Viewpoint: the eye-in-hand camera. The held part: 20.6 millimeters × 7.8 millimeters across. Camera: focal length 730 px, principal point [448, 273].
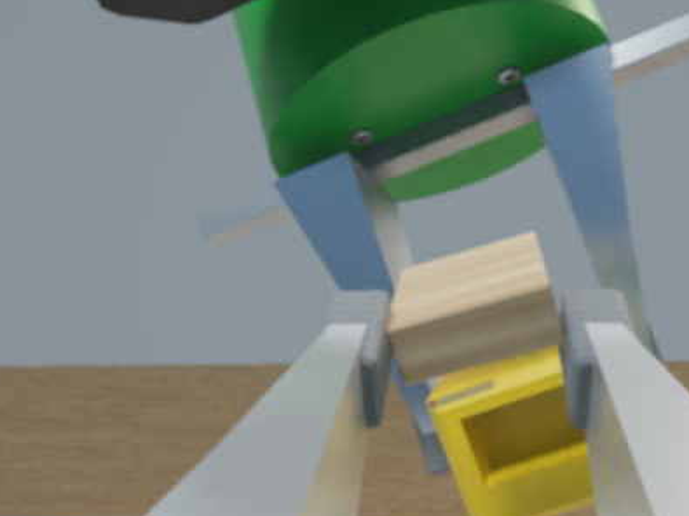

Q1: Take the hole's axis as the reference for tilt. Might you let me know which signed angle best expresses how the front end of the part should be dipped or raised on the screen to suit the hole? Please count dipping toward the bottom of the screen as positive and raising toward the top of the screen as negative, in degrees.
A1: +13°
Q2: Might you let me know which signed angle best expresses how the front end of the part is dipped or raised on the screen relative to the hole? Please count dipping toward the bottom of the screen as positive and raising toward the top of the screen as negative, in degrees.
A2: -13°
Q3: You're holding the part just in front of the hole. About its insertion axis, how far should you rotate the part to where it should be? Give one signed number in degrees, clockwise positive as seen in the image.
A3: -5°
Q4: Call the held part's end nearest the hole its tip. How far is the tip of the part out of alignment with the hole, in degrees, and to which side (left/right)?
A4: 6 degrees, left
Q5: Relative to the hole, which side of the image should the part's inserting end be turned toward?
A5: Right
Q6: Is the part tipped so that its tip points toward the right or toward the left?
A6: Its tip points toward the left.
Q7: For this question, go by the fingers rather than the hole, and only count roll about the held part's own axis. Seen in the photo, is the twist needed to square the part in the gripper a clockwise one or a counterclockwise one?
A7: It's a clockwise twist.
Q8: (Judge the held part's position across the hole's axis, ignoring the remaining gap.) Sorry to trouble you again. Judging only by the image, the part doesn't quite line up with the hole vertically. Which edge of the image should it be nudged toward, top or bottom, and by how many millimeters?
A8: Bottom, 29 mm
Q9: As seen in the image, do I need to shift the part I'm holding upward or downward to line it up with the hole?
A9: downward
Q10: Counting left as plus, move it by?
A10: -10 mm
